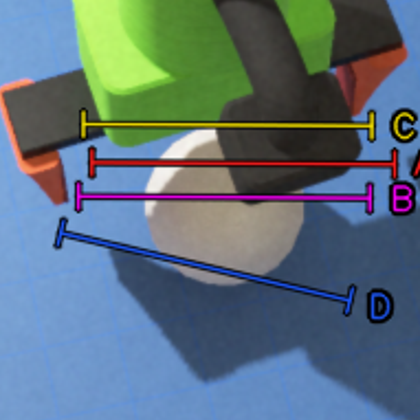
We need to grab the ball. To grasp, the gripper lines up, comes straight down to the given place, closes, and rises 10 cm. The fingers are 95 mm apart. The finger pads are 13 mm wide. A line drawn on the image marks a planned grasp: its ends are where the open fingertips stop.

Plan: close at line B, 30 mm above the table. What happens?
It's held firmly, and lifts cleanly.
